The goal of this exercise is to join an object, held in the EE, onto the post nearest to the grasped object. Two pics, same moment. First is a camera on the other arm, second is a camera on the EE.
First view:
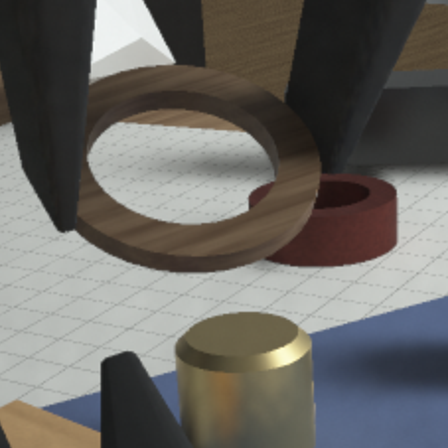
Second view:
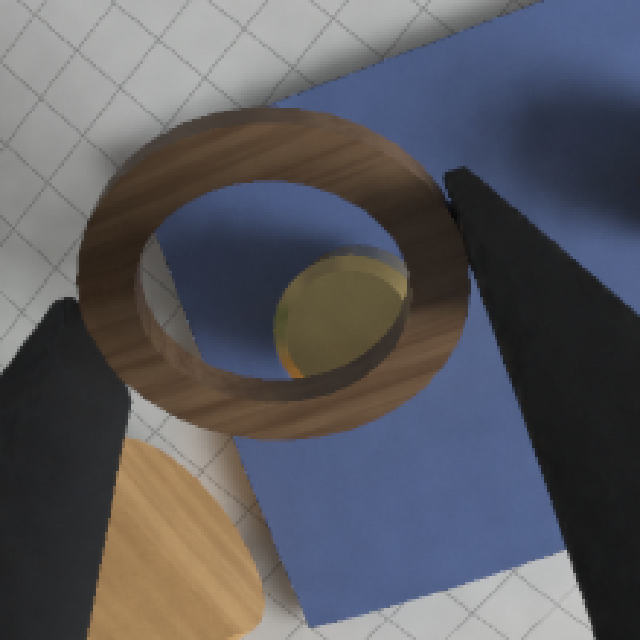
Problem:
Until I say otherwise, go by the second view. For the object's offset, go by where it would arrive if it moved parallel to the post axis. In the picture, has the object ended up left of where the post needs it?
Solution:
Yes

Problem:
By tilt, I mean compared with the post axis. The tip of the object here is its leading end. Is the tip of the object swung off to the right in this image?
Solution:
No.

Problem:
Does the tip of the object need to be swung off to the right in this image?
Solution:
Yes.

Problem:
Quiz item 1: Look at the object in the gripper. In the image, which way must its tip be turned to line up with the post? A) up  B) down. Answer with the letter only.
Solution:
B

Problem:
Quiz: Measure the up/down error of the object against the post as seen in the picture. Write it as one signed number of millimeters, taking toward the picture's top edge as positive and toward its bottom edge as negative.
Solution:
+11 mm

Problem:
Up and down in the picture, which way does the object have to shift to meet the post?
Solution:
Down

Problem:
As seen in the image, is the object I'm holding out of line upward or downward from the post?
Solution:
upward
